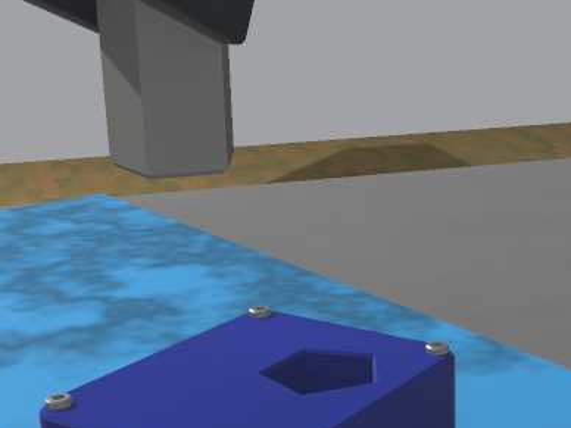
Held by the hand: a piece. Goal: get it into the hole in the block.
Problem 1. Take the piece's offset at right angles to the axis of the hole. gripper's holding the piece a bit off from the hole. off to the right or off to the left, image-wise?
to the left
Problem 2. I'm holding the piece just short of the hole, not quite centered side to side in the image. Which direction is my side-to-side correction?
Rightward.
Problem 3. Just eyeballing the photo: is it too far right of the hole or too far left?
It's too far left.
